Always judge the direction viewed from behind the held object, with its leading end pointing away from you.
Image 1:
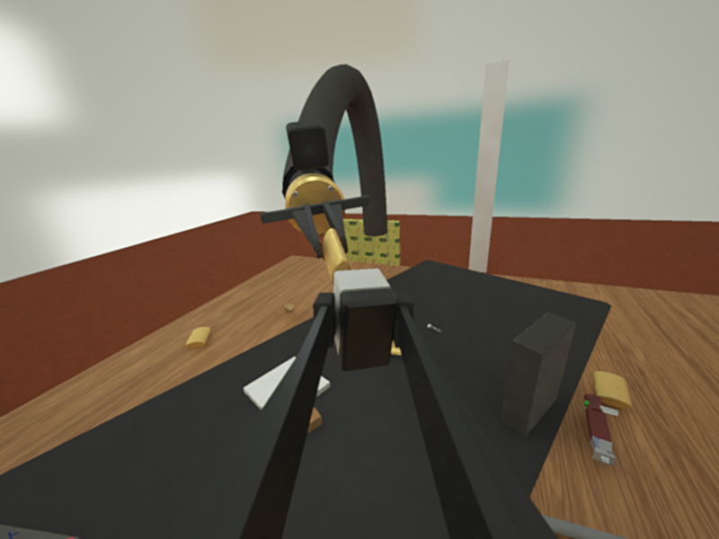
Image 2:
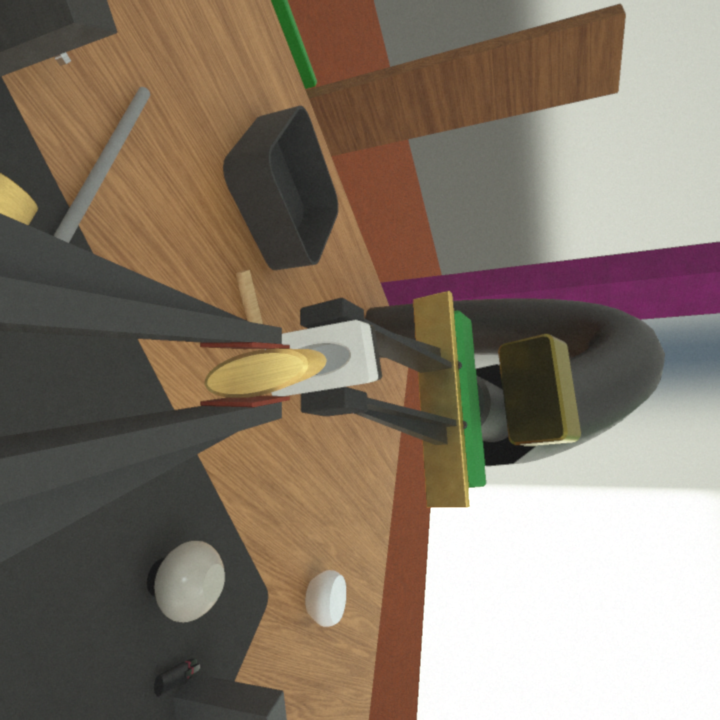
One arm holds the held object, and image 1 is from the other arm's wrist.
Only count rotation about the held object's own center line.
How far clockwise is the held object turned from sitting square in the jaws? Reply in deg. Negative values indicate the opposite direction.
-12

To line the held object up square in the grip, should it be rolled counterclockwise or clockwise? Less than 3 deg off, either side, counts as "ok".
Clockwise
